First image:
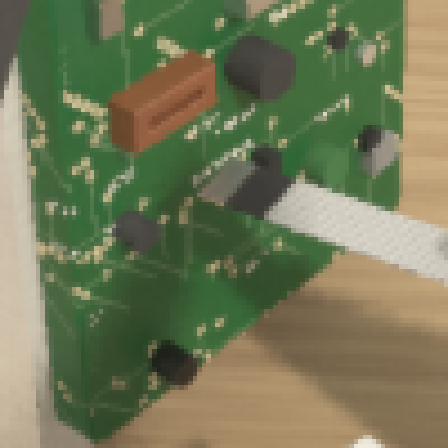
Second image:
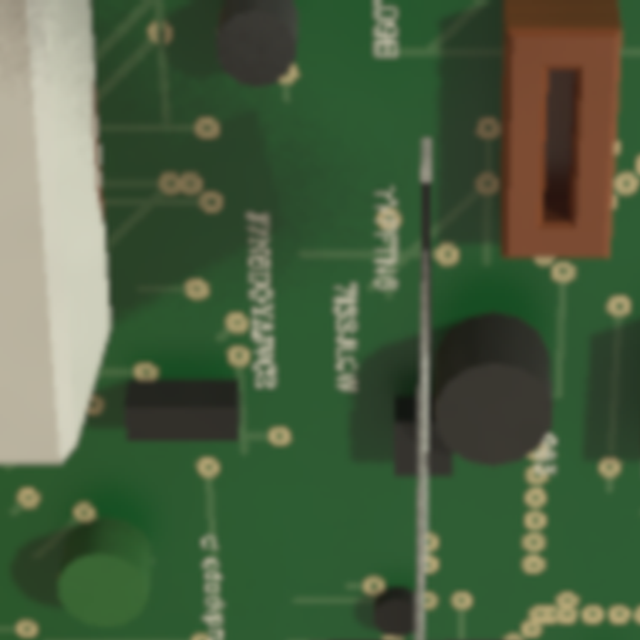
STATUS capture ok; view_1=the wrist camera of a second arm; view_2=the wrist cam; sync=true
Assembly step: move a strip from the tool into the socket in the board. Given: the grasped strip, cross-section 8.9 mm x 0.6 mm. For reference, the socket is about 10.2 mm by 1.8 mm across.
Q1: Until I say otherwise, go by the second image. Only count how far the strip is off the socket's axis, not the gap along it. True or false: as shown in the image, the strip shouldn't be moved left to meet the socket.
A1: True
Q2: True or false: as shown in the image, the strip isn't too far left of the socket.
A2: False
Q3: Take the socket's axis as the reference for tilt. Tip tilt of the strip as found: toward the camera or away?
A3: As found, the tip is tilted 11° toward the camera.
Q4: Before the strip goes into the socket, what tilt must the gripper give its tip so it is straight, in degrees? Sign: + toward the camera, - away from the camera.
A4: -11°
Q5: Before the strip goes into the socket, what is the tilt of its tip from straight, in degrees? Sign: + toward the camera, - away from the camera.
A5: +11°
